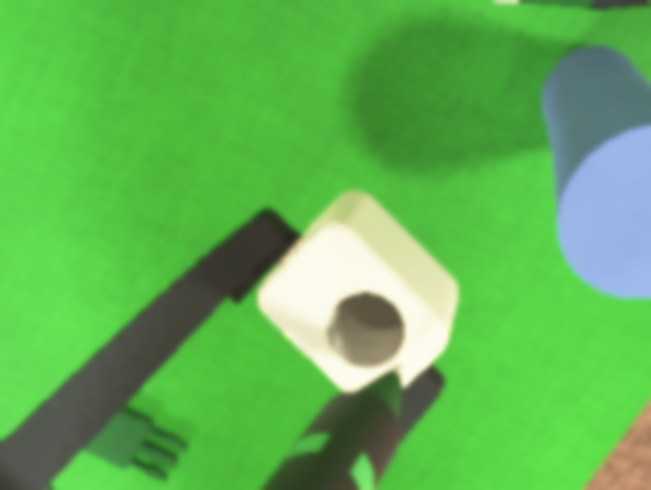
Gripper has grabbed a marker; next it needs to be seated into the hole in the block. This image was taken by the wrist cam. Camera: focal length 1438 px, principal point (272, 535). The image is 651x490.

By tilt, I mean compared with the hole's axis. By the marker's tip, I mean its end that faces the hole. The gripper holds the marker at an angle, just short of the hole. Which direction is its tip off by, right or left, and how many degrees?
Right, 5 degrees
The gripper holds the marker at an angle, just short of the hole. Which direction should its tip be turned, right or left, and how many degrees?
Left, 5 degrees
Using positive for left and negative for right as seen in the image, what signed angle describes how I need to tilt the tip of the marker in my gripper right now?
5°
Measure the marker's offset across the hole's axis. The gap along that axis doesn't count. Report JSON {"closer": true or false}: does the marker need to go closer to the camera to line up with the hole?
{"closer": true}
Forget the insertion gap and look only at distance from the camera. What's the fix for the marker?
Move it toward the camera.
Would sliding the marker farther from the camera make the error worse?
Yes
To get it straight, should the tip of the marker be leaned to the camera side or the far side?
Lean it 3° to the far side.
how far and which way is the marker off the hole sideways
8.1 mm right
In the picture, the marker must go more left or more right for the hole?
More left
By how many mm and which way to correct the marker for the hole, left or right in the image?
8.1 mm left
